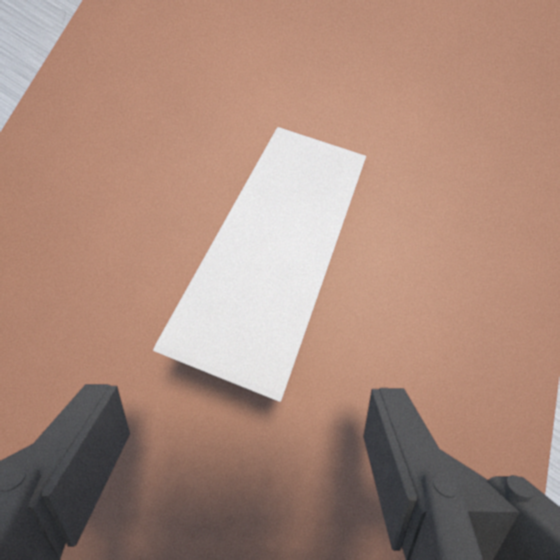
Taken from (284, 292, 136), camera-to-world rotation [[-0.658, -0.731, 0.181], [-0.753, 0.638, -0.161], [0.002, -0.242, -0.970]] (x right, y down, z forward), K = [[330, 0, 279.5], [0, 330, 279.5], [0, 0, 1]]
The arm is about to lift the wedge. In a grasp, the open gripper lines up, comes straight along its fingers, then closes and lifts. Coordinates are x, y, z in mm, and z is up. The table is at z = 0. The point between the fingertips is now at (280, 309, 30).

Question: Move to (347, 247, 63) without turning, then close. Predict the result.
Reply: The fingers miss it, and close on air.

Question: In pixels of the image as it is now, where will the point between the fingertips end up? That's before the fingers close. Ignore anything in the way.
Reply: (250, 67)

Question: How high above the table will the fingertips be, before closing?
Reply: 63 mm

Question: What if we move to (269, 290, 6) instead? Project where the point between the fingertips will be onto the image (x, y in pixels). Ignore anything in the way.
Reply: (309, 389)

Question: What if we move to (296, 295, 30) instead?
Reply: (247, 336)

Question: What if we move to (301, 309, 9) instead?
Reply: (214, 357)

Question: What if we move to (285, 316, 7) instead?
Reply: (226, 403)
